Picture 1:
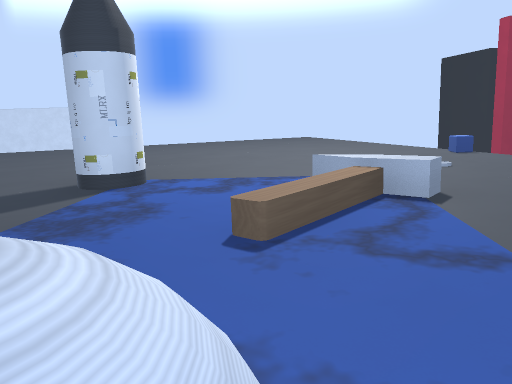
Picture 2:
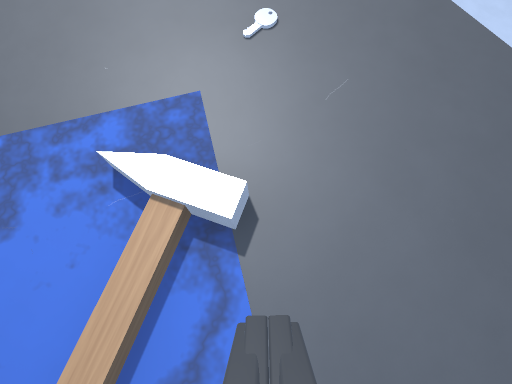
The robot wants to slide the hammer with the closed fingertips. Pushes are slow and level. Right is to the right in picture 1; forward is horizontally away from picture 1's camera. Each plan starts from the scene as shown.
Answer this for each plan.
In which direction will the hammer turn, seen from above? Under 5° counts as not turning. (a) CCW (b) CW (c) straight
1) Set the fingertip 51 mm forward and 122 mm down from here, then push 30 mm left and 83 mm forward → a
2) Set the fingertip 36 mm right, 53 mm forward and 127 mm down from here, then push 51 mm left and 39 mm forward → c
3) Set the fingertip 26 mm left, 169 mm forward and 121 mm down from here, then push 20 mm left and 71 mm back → a
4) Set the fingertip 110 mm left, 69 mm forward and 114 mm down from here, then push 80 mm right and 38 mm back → a
